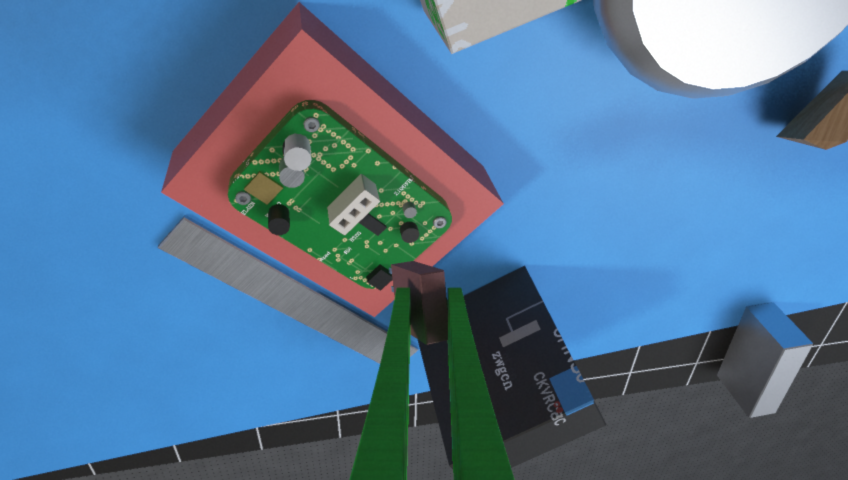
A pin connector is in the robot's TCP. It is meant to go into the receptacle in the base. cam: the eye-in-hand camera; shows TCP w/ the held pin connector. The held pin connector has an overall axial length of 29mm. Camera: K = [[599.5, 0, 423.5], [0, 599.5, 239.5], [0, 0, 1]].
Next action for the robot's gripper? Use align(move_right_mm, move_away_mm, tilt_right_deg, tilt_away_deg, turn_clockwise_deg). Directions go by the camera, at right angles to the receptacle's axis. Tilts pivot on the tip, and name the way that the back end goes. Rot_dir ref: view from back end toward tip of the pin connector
align(-6.8, -1.6, -15, 30, 43)
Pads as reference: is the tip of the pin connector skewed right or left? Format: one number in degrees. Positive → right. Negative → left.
-22
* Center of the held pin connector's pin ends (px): (394, 288)
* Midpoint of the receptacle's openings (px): (354, 213)
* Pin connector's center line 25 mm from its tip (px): (428, 304)
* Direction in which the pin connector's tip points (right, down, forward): [-0.37, -0.07, 0.93]
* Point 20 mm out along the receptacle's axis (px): (361, 251)
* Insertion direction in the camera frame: [-0.19, -0.59, 0.78]
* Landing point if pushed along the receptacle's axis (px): (376, 212)
